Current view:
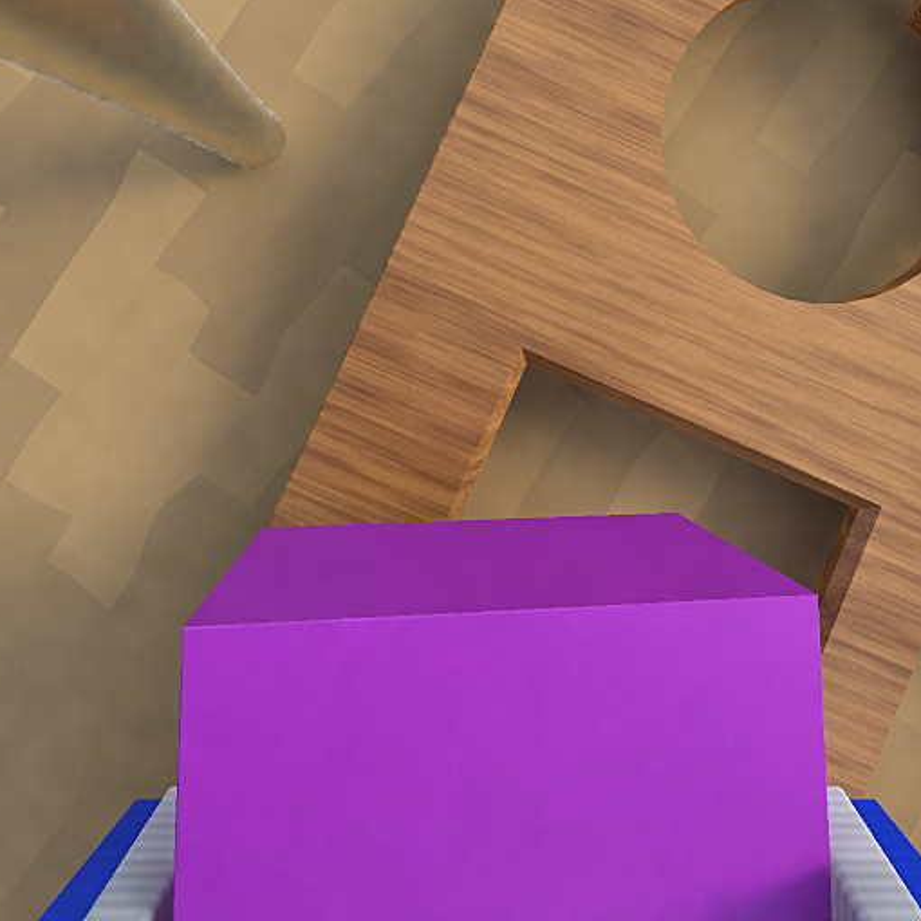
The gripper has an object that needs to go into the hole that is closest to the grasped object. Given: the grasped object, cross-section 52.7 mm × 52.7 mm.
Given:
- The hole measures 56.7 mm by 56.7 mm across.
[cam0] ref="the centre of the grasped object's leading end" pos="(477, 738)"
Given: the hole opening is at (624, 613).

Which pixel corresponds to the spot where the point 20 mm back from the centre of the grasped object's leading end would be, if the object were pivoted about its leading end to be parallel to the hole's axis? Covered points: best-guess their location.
(480, 854)

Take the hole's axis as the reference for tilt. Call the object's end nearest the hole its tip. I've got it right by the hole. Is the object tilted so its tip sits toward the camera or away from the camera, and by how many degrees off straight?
Tip away from the camera, 3°

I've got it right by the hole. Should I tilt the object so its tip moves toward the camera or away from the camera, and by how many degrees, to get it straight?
Tip toward the camera, 3°

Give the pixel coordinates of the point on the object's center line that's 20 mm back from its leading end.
(497, 839)

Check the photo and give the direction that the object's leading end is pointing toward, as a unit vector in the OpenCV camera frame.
[-0.13, 0.10, 0.99]

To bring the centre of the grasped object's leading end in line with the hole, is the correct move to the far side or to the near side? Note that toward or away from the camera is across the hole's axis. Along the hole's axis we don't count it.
Near side

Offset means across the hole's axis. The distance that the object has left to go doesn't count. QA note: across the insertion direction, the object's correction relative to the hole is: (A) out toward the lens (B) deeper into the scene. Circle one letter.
A

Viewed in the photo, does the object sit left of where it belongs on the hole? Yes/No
Yes

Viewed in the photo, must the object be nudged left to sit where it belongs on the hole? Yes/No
No

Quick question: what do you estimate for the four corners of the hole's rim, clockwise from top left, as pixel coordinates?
(527, 364), (865, 512), (722, 866), (373, 719)

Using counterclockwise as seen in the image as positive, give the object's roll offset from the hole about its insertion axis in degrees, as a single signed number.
24

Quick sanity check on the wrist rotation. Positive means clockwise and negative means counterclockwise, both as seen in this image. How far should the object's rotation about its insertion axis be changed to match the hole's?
24°

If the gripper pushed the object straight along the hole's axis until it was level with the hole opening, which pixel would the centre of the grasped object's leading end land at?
(475, 664)

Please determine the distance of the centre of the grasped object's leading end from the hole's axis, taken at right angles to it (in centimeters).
2.34
